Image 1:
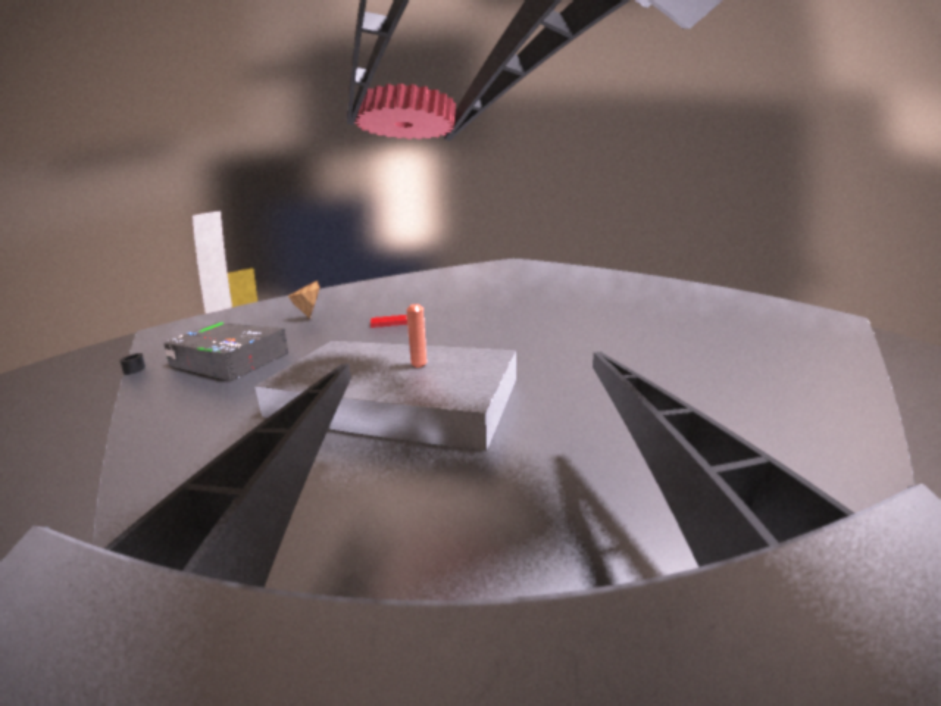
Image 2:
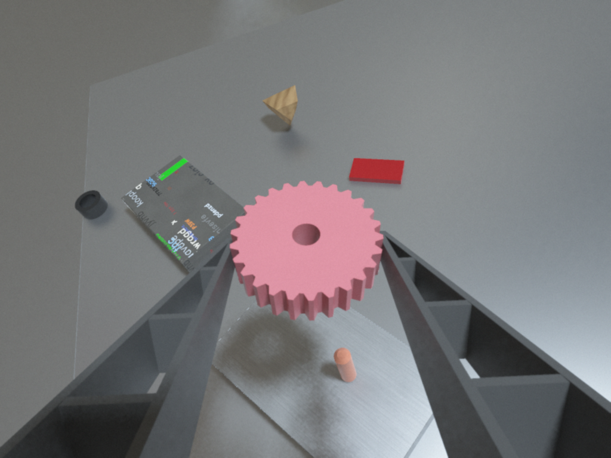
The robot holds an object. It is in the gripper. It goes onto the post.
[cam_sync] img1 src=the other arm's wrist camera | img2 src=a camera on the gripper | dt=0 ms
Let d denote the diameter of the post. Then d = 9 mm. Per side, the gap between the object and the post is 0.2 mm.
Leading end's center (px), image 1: (403, 124)
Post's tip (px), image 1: (414, 305)
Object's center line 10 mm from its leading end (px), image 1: (405, 107)
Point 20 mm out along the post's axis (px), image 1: (411, 267)
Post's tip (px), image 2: (341, 354)
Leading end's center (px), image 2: (307, 256)
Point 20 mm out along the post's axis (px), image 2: (336, 339)
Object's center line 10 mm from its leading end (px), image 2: (306, 238)
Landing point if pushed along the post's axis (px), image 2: (340, 352)
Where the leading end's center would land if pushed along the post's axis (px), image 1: (413, 305)
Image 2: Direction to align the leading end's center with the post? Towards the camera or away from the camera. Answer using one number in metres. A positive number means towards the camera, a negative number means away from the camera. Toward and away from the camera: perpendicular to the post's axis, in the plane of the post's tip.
0.001
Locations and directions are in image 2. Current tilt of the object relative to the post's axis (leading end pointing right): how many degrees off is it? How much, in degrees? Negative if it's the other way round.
-10
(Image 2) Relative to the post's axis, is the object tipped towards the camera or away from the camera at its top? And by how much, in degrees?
1° away
